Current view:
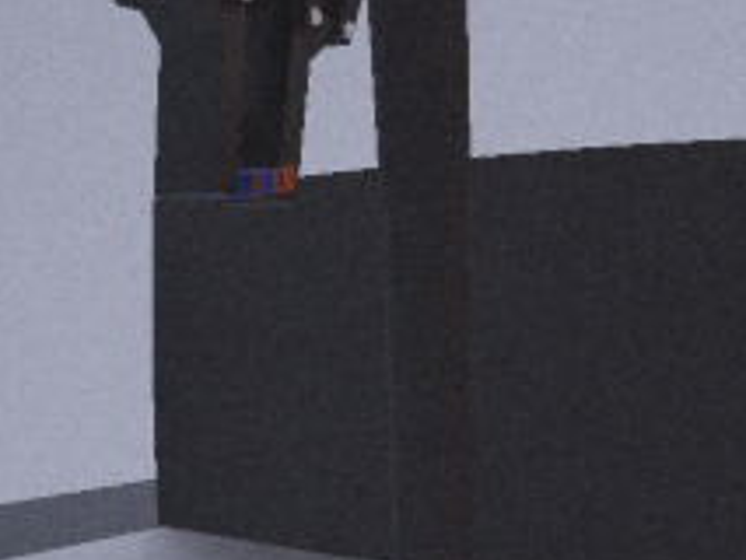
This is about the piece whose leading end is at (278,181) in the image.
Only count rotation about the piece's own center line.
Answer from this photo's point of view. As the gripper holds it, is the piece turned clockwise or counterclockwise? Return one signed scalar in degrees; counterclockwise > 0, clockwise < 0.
14
